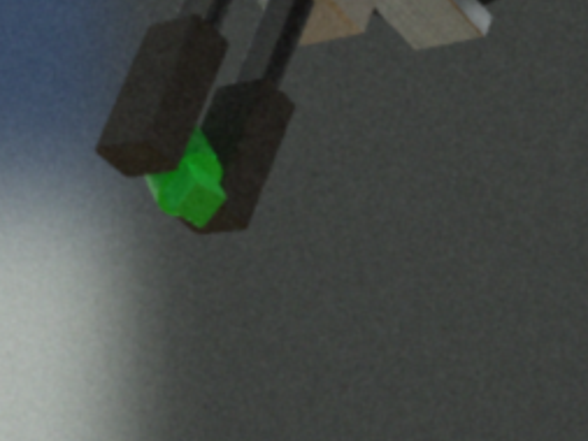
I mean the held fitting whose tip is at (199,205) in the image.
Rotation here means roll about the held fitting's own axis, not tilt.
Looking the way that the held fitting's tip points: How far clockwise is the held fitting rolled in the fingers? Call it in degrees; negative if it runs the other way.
9

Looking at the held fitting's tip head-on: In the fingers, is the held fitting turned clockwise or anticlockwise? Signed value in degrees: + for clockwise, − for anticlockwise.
-9

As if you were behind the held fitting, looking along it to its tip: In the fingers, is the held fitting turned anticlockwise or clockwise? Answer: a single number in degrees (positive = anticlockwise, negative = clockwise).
-9
